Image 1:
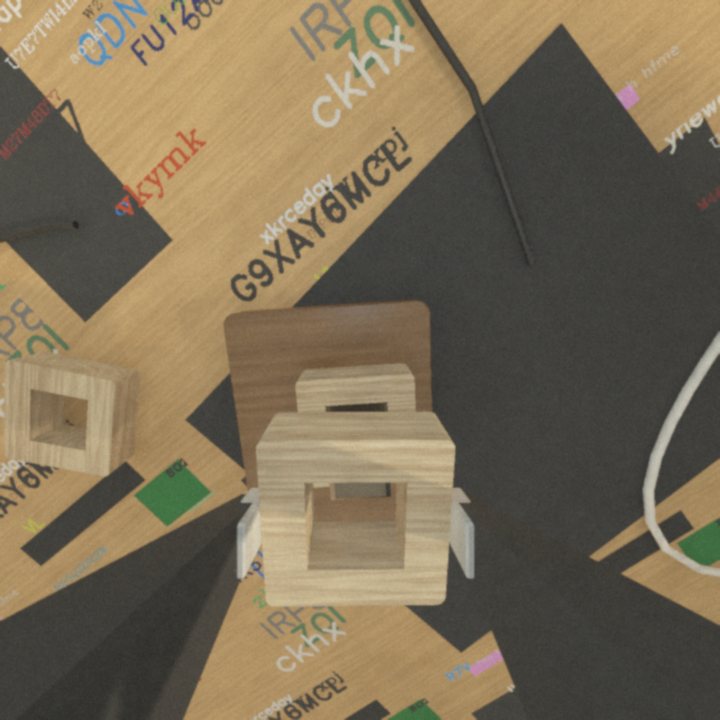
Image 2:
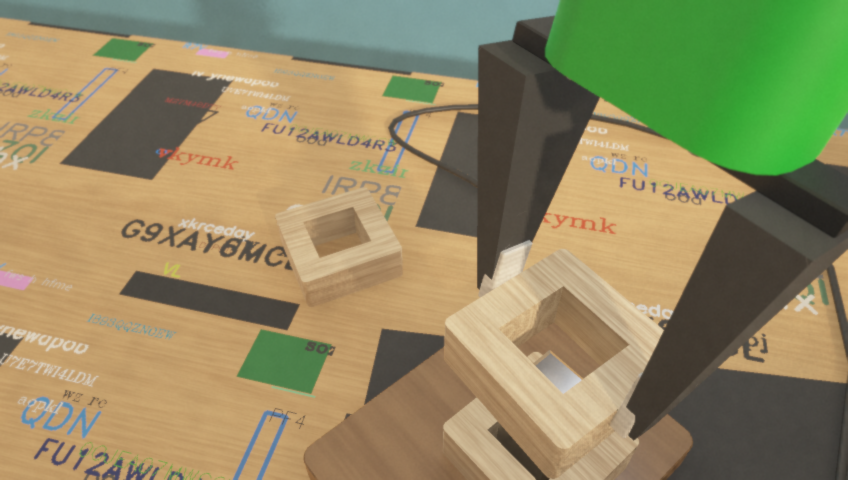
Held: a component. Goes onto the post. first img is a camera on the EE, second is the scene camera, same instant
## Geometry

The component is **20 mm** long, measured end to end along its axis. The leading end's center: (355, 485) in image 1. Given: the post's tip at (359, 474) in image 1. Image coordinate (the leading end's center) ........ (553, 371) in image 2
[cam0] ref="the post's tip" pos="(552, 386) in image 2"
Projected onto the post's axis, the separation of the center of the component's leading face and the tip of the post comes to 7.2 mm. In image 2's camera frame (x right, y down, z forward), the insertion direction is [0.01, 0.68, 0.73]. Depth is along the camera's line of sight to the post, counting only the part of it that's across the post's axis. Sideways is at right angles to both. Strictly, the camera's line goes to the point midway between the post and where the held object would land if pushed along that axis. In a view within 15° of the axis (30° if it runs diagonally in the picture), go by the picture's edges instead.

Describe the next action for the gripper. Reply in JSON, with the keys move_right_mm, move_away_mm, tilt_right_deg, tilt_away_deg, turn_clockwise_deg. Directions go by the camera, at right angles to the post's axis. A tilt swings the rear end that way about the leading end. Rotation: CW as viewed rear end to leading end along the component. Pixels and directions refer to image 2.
{"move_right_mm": 1.0, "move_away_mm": -1.0, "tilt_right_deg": -1, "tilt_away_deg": 0, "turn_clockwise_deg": -4}
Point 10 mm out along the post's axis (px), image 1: (359, 491)
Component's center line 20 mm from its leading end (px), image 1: (355, 526)
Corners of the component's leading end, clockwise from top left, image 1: (272, 412), (436, 411), (429, 551), (280, 553)
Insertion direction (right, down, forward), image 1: [0.00, -0.21, 0.98]
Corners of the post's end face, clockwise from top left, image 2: (513, 383), (550, 353), (592, 389), (555, 422)
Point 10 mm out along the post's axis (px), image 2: (557, 370)
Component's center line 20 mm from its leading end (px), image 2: (563, 336)
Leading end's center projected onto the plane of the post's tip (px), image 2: (550, 382)
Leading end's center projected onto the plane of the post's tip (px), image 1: (355, 473)
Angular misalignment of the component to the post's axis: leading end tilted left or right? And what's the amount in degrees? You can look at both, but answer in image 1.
Left, 1°
